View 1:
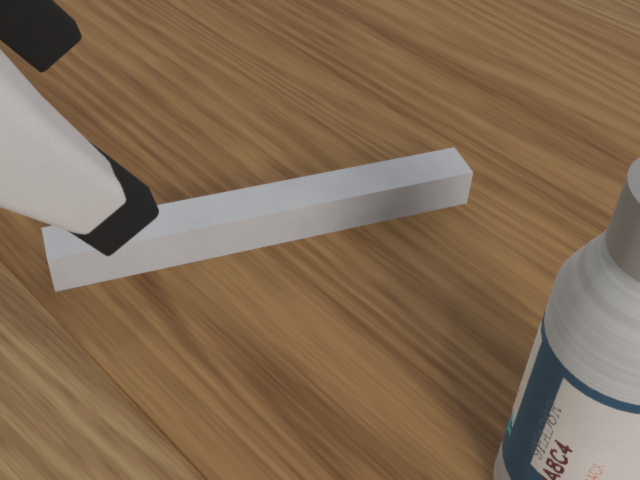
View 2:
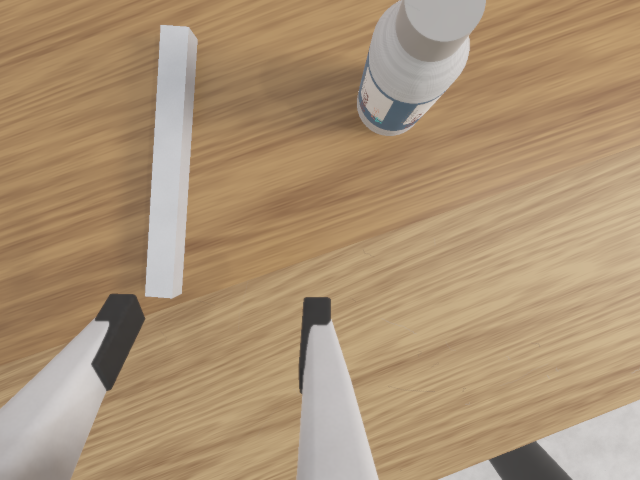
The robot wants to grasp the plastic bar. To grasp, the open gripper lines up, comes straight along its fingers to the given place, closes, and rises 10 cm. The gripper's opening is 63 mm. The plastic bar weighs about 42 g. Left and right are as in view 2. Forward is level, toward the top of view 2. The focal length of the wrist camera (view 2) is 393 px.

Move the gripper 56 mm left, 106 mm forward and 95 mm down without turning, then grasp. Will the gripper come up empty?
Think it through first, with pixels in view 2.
Open fingertips: [120, 103] and [221, 104]
Their height above the table: 14 mm
Way in: clear.
The fingers overlap it by 7 mm from their tips.
Width at the pads: 17 mm
Once gripped, the pads press on it head-on.
Weight: about 42 g
Center of mass: [171, 165]
The pads can hold that.
Answer: No.

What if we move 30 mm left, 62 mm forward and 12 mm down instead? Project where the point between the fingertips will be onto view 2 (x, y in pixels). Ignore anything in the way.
[156, 153]

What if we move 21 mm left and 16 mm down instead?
[183, 300]
